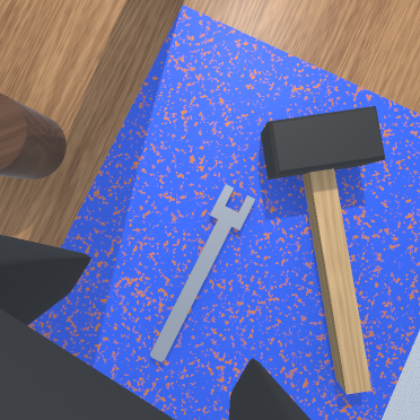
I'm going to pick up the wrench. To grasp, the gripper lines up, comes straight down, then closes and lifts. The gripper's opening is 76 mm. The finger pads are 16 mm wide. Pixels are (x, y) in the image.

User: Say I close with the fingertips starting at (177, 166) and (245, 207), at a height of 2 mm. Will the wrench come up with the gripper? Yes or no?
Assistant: No
